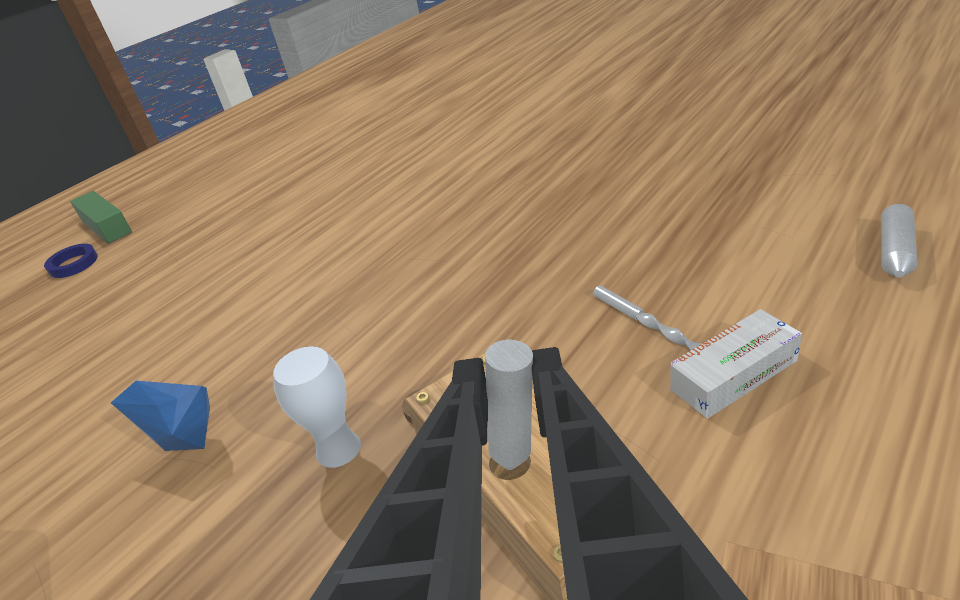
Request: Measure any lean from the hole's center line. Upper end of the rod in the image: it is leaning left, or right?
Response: right
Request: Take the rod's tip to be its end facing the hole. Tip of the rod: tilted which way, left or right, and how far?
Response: 7° to the left
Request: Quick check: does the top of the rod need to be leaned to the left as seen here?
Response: Yes.
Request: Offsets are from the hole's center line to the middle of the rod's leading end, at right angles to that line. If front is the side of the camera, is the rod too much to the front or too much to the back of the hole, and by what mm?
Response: Too much to the front, 1.6 mm.
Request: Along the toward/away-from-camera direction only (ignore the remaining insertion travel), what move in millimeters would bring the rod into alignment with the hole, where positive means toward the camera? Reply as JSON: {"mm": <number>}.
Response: {"mm": -1.6}
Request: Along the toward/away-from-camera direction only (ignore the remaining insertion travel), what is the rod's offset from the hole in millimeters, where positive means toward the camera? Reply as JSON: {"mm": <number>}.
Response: {"mm": 1.6}
